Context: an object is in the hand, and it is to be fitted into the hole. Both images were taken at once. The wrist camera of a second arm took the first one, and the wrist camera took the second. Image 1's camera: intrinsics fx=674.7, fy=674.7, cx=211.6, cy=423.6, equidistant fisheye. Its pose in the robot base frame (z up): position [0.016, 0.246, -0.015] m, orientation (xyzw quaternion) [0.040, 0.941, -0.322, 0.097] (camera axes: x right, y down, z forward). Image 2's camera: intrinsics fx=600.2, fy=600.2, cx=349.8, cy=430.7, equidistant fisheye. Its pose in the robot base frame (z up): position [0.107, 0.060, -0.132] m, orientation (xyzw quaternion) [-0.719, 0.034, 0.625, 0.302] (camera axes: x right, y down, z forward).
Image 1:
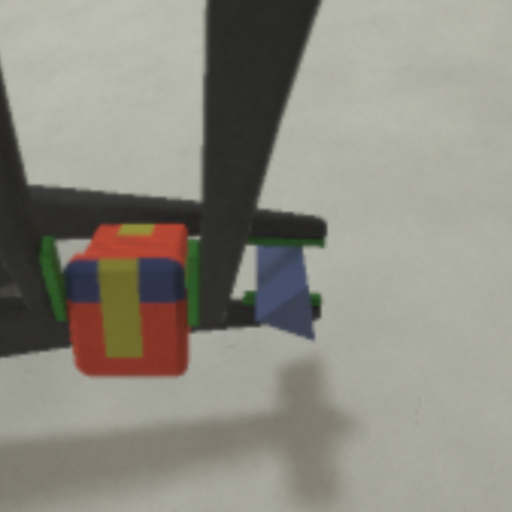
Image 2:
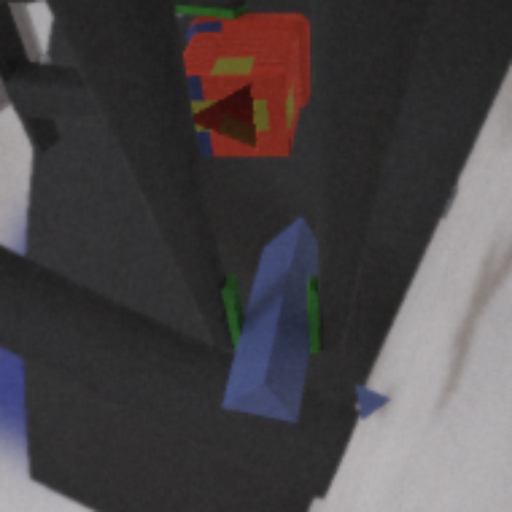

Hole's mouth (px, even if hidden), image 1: (144, 270)
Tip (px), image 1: (293, 316)
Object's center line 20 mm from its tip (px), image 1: (289, 273)
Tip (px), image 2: (297, 241)
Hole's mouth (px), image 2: (231, 118)
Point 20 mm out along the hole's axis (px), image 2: (207, 192)
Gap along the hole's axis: 0.7 mm
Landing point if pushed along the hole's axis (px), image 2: (298, 239)
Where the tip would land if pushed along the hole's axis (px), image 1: (293, 318)
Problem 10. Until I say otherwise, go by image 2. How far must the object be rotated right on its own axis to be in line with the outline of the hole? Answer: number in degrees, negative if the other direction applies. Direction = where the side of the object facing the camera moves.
19.9
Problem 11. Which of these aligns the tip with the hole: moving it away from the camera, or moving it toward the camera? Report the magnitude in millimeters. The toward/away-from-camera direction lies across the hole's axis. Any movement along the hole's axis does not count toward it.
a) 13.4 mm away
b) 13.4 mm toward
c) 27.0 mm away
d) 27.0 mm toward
d
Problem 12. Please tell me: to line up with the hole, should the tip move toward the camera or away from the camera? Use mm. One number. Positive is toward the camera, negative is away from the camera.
27.0
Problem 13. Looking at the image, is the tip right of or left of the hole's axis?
Right
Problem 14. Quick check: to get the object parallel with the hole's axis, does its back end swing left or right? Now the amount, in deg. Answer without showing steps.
4.0 deg right
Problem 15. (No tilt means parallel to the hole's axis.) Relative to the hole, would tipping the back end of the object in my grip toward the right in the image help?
Yes
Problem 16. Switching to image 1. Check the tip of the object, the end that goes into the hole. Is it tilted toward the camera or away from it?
Away from it
